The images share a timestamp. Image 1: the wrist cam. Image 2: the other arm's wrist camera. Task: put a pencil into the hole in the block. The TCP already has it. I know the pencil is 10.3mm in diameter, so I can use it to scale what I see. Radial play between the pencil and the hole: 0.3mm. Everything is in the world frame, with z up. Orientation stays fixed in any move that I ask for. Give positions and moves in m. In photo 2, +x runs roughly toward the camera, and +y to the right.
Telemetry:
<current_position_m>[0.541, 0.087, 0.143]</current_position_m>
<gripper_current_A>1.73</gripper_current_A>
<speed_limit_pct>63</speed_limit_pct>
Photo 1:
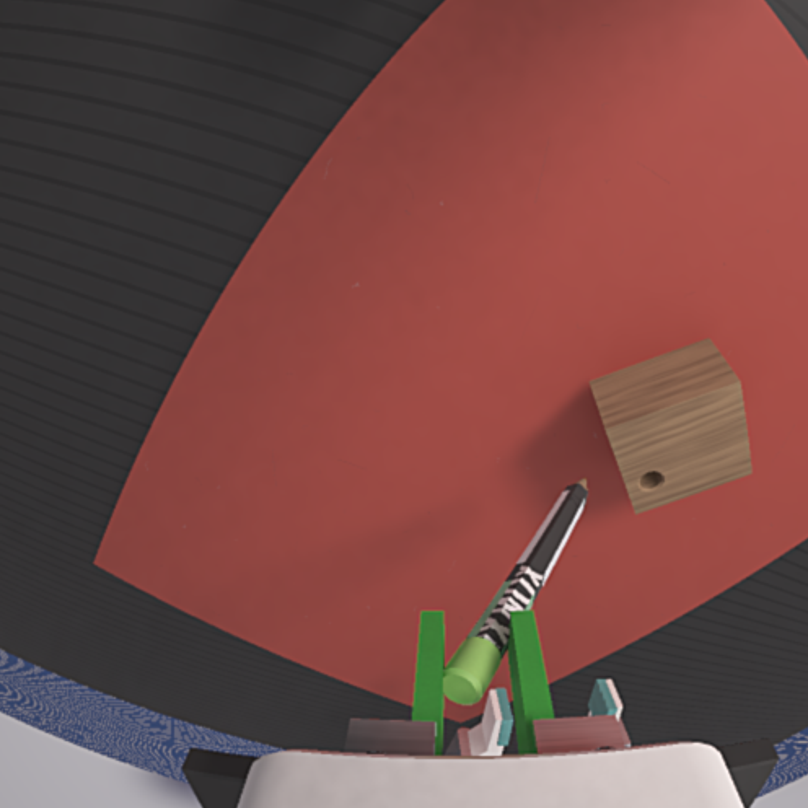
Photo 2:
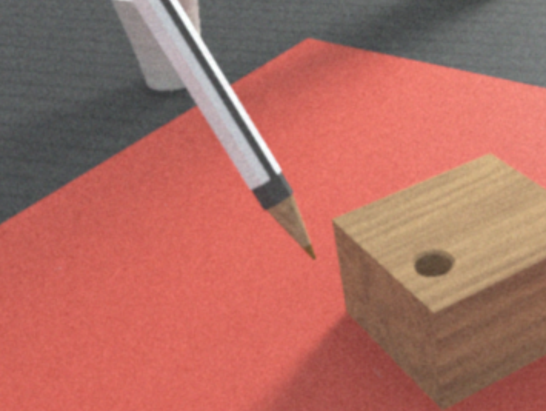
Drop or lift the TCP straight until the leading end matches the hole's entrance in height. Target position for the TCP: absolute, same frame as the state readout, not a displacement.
[0.541, 0.087, 0.140]
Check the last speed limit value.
63%
